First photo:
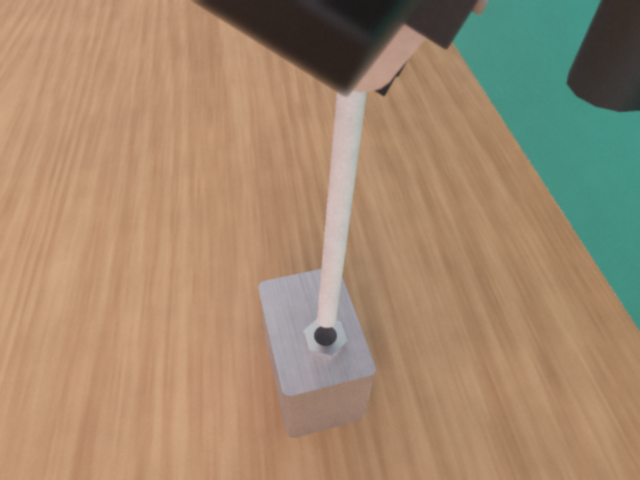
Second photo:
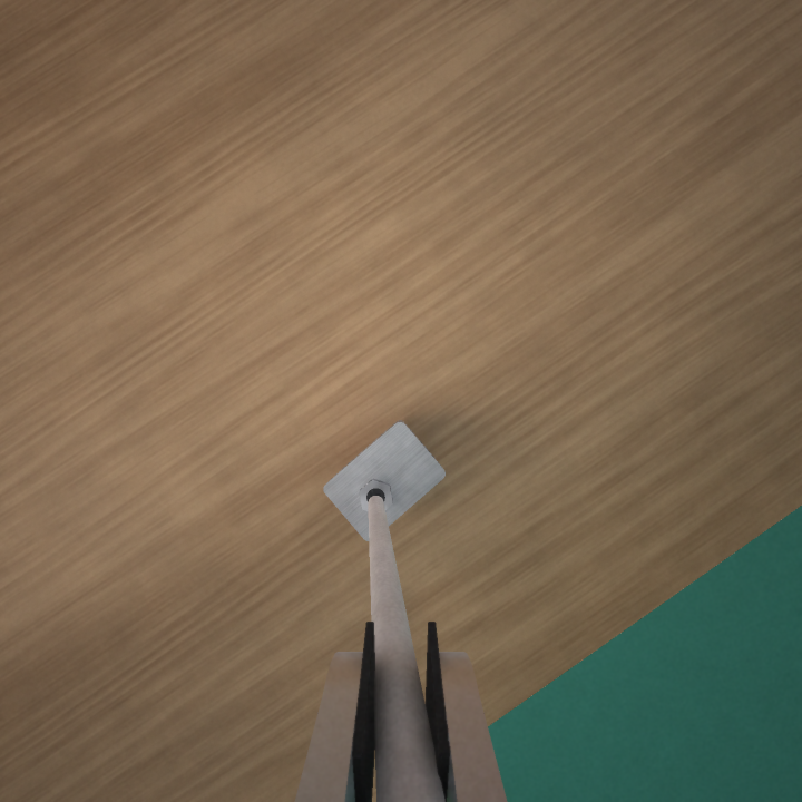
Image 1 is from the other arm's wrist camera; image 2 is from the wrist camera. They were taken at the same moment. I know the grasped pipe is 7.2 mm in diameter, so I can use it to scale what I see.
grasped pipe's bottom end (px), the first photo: (326, 319)
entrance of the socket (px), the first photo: (325, 335)
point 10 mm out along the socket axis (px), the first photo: (326, 322)
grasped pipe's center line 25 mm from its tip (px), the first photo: (331, 276)
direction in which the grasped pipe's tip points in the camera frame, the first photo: [-0.06, 0.72, 0.70]
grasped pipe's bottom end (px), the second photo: (375, 503)
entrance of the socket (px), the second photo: (375, 497)
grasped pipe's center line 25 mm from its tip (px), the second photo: (377, 520)
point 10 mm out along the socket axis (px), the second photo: (374, 503)
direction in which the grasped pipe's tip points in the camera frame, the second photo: [-0.11, 0.04, 0.99]
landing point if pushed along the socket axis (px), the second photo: (377, 497)
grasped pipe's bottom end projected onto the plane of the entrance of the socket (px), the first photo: (325, 333)

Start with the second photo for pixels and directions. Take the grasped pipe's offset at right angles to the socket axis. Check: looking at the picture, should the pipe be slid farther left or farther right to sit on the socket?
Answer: Farther left

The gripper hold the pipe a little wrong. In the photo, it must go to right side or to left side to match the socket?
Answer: Left side

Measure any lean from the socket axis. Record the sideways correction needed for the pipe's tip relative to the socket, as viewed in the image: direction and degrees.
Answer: Right, 6°
